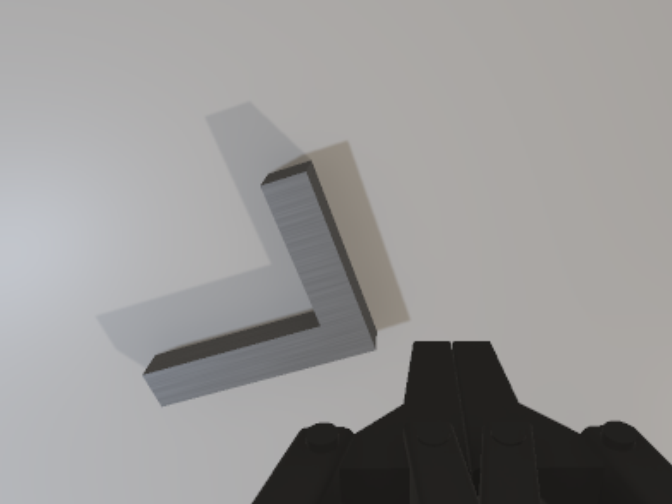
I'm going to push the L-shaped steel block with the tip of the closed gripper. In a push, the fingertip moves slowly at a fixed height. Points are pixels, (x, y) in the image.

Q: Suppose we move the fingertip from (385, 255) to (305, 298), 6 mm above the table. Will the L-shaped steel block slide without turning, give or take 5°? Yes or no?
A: Yes
